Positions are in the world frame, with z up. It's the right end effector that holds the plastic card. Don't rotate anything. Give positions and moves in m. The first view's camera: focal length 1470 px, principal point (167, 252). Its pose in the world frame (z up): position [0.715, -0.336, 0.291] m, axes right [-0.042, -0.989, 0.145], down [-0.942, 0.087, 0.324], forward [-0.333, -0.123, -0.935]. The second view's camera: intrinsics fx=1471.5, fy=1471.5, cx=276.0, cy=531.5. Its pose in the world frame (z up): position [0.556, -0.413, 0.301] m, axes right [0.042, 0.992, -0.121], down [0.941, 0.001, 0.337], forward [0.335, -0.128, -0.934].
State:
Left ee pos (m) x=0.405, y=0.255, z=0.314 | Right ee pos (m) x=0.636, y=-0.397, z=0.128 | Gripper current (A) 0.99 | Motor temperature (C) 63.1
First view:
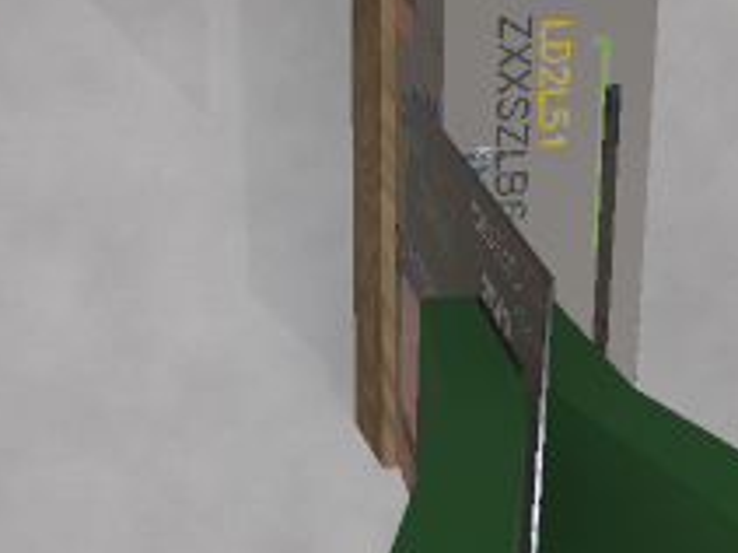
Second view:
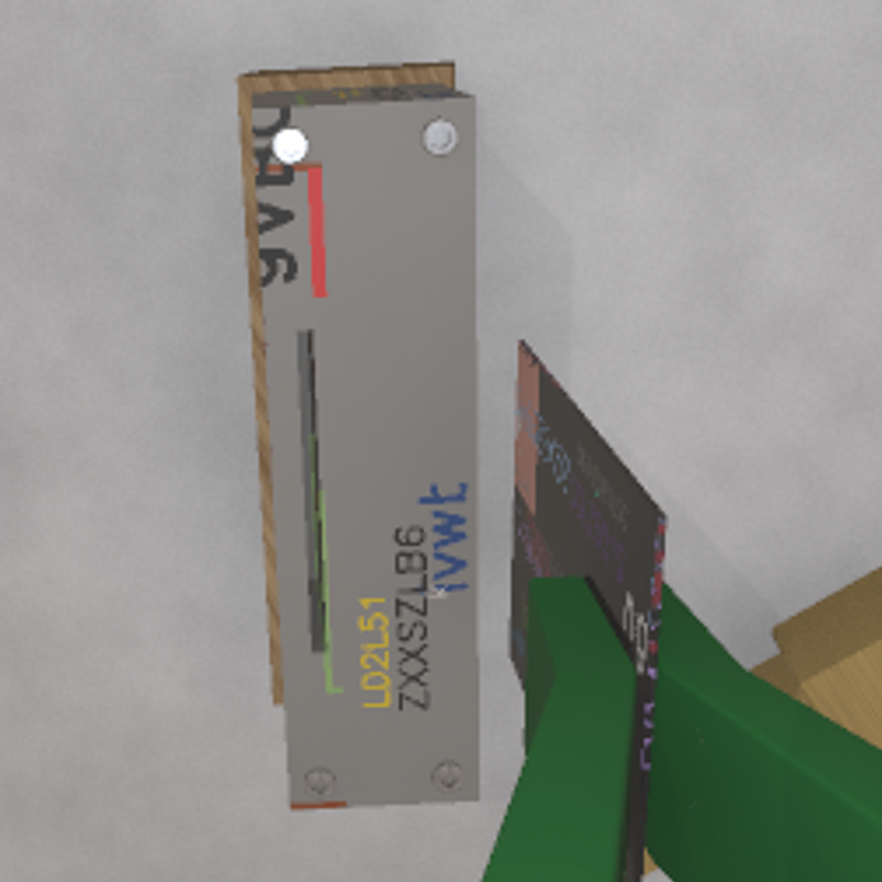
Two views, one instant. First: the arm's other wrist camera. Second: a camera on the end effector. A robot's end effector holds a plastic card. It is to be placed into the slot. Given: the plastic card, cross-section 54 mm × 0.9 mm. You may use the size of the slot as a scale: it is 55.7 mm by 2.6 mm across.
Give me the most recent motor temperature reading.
63.1 C
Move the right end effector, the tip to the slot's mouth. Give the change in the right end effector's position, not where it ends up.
x=-0.002, y=-0.033, z=0.003
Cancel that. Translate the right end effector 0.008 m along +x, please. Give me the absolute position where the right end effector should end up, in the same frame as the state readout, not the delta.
x=0.644, y=-0.397, z=0.128
